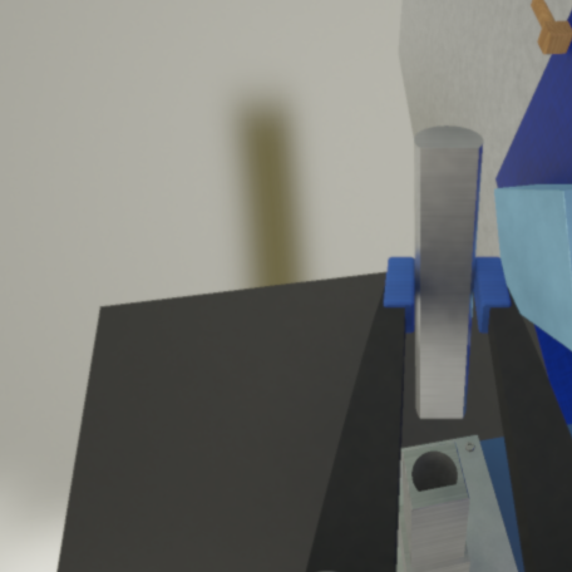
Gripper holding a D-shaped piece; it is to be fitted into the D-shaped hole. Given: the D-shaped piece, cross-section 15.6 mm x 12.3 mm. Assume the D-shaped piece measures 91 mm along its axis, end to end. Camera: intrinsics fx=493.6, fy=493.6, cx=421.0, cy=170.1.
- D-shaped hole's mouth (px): (434,474)
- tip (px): (440,405)
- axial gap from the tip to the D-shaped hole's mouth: 37.5 mm
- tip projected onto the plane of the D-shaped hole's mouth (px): (438,471)
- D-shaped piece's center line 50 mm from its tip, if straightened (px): (446,285)
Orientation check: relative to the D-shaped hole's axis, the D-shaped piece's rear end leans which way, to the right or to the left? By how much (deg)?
left, 1 degree
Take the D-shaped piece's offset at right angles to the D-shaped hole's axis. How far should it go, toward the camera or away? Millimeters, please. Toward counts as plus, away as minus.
+0.8 mm
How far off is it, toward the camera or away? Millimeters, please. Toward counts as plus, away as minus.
-0.8 mm
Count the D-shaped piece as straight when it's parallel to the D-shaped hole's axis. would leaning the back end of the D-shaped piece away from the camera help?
no
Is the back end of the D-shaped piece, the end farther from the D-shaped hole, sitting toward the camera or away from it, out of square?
Away from it
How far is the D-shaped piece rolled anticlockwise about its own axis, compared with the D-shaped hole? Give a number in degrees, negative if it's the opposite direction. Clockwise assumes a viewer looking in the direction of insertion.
-11
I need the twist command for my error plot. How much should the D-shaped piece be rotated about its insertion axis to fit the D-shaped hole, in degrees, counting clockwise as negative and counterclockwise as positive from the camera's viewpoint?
11°
